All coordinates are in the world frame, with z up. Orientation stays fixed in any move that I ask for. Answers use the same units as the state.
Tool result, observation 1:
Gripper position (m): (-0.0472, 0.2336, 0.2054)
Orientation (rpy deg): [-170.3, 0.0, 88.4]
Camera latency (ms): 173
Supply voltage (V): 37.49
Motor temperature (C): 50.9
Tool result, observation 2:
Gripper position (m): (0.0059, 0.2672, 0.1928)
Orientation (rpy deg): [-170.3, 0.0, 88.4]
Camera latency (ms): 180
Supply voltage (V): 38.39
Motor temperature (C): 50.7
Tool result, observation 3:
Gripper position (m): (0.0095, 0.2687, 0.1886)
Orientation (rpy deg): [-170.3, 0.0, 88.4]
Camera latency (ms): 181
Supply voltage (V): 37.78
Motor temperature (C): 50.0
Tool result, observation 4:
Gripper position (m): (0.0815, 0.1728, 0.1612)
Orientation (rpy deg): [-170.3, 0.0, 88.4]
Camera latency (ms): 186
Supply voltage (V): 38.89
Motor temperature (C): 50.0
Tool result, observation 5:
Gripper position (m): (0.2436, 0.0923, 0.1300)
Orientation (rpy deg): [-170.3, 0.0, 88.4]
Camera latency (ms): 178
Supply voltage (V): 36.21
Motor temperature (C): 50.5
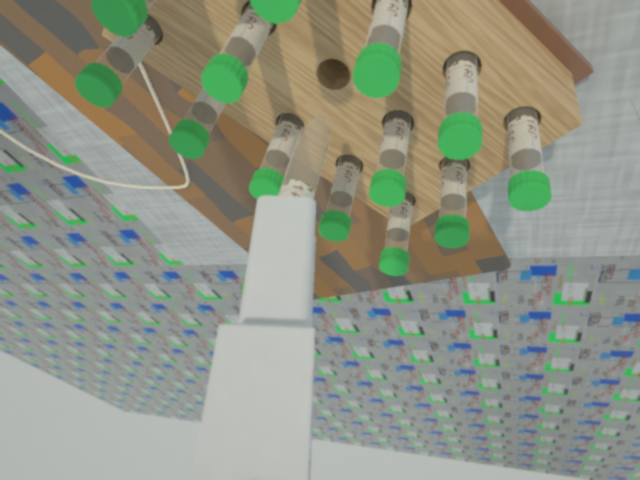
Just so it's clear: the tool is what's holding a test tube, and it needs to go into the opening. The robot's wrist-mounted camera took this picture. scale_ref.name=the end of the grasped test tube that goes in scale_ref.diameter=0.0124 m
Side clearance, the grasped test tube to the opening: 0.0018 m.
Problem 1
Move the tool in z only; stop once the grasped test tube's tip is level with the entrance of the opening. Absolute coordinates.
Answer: (0.2436, 0.0923, 0.1009)

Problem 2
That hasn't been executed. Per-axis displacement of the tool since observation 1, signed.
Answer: (0.2908, -0.1413, -0.0754)

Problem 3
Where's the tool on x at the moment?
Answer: 0.2436
